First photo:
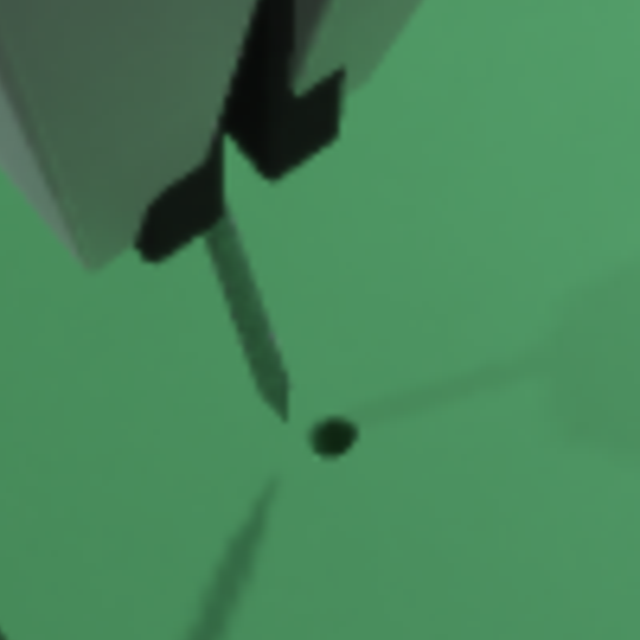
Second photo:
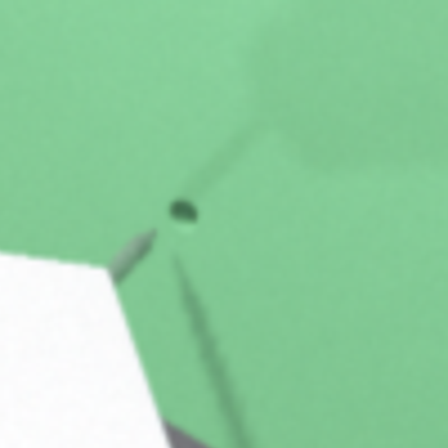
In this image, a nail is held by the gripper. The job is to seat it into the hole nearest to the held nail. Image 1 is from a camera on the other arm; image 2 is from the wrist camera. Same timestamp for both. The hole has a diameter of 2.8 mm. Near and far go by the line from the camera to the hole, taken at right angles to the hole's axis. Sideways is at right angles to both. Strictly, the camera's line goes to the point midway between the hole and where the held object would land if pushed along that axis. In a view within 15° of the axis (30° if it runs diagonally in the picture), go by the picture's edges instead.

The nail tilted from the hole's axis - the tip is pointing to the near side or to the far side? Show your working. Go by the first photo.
If it were straight, the nail would be seen about 42° from end-on
It's seen about 47° from end-on
Its back end leans 47 - 42 = 5° to the far side, so its tip points to the near side
=> Near side
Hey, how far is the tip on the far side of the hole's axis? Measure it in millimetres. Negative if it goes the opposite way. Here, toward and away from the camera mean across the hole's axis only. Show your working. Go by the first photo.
The first photo: tip at (285, 420), hole at (331, 437)
The second photo: tip at (156, 229), hole at (183, 215)
Let g be the gap along the axis, d the offset away from the first photo's camera, and s the offset to the right in the first photo
s ≈ -2.3 mm
In the first photo it looks 1.7 mm out along the axis: 0.66 g + 0.75 d + 0.01 s = 1.7
In the second photo it looks -1.3 mm across the axis (right is positive): -0.98 d + 0.17 s = -1.3
Solving: g = 1.6 mm, d = 0.9 mm
=> 0.9
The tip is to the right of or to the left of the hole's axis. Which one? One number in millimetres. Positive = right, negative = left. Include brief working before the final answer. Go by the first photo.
Tip at (285, 420), hole at (331, 437)
Gap along the axis ≈ 1.5 mm
Pushed straight in, it lands at (290, 436)
Its miss has a component of 38.6 px left
Scale that way ≈ 16.69 px/mm
Offset = 38.6 / 16.69 = 2.3 mm
=> -2.3
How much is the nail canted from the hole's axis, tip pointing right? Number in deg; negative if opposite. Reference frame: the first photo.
2
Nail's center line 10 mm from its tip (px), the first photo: (243, 300)
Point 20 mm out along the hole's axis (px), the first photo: (265, 207)
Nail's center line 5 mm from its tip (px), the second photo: (133, 253)
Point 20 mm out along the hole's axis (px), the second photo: (105, 328)
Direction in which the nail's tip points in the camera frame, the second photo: [0.49, -0.28, 0.82]
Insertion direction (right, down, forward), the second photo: [0.42, -0.32, 0.85]
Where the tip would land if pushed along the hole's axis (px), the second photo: (161, 221)
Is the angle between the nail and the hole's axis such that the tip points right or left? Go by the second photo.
Right
